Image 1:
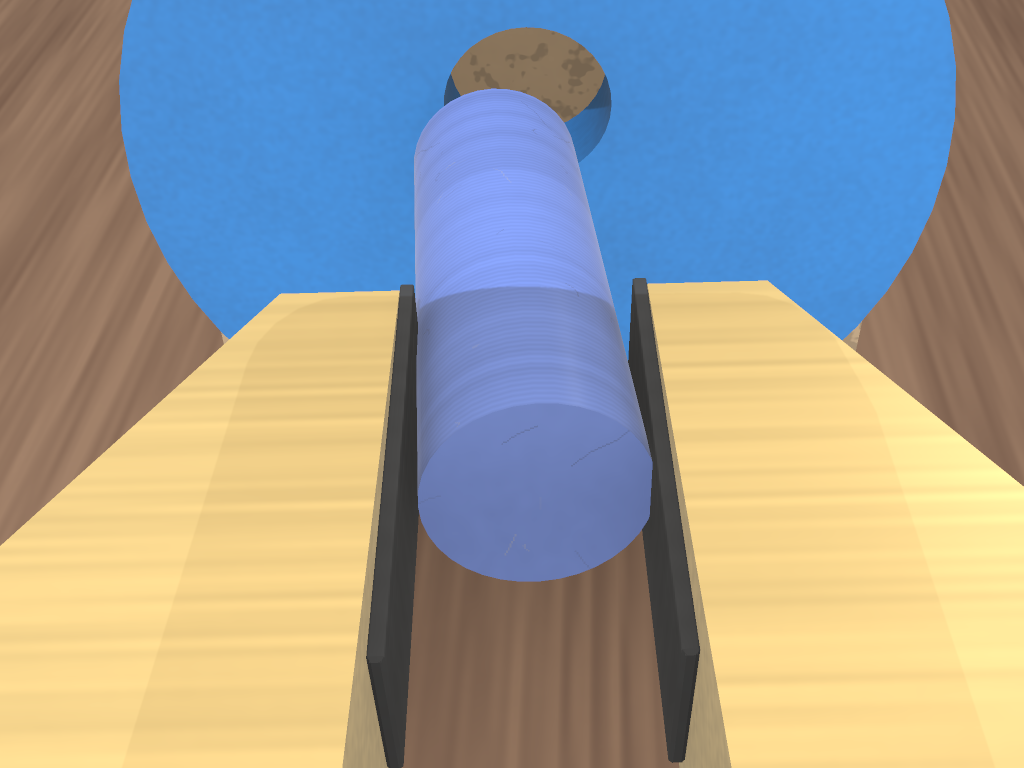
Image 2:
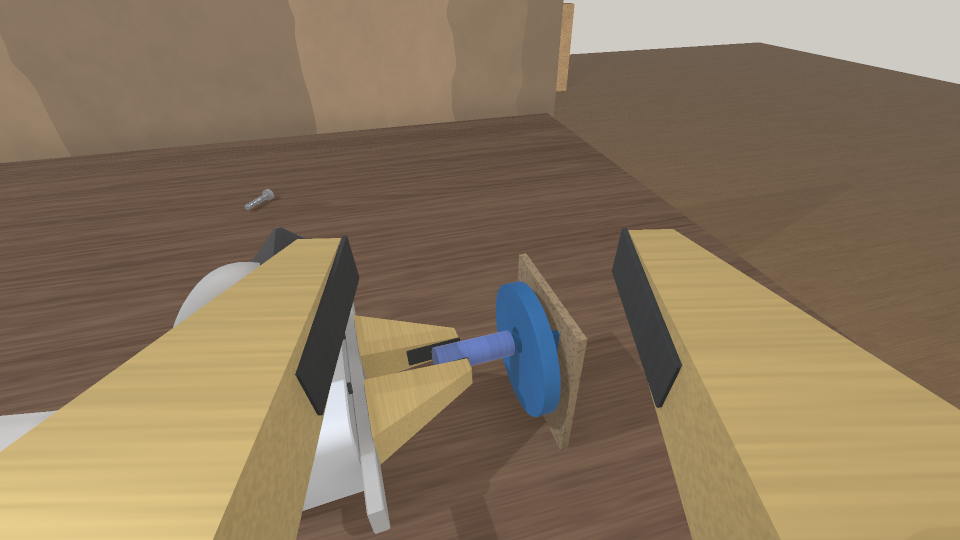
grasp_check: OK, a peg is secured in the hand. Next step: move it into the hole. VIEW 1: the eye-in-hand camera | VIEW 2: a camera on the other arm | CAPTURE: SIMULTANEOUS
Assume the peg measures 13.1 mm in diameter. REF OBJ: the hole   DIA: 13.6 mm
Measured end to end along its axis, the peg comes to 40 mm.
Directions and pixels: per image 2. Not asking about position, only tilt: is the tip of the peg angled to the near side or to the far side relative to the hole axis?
Far side
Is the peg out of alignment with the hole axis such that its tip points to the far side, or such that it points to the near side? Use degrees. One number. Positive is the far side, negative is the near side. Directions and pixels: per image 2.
7
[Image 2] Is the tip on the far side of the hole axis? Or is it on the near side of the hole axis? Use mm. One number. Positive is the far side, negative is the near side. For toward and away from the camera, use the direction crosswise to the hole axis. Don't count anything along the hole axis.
4
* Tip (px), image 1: (495, 165)
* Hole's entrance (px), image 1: (527, 106)
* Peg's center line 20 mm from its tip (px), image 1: (512, 300)
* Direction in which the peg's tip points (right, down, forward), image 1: [-0.07, -0.60, 0.80]
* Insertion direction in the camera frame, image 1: [0.02, -0.66, 0.75]
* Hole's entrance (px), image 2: (517, 340)
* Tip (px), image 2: (509, 342)
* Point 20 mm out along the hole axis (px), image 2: (479, 348)
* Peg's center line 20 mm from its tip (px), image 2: (473, 351)
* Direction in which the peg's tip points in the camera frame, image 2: [0.92, -0.16, 0.35]
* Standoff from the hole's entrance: 3 mm
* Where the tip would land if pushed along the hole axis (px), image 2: (515, 341)
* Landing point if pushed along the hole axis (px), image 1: (496, 144)
